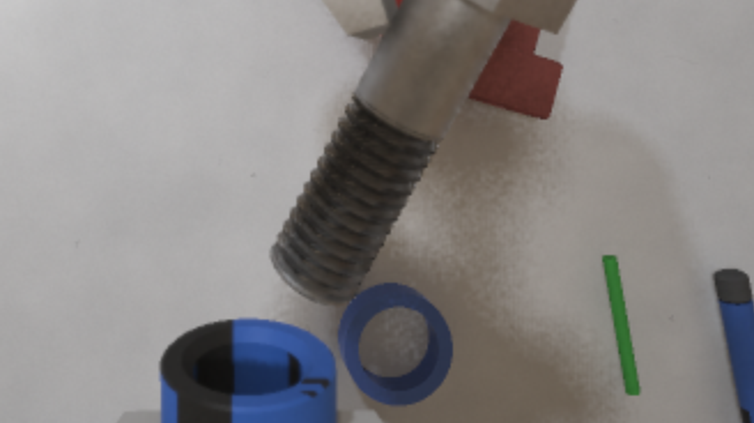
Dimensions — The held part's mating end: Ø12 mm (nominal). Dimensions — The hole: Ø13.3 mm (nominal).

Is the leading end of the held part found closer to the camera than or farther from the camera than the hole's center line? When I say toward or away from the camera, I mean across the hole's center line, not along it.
Farther

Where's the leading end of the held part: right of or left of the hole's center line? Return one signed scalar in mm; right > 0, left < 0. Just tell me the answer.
7.9

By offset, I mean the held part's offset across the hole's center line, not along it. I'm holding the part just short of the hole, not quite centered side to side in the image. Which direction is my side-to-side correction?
Leftward.

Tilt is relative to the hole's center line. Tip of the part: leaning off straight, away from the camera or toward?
Away

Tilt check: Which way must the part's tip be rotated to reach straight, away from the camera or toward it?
The tip must be rotated 10° toward the camera.

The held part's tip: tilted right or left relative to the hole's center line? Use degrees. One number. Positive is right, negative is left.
-27
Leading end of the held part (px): (310, 274)
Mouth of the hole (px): (247, 358)
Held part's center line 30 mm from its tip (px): (422, 70)
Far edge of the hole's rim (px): (249, 331)
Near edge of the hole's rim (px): (245, 388)
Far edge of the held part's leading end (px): (311, 250)
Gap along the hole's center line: 8.2 mm
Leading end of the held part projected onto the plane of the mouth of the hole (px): (311, 339)
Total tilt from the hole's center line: 28°
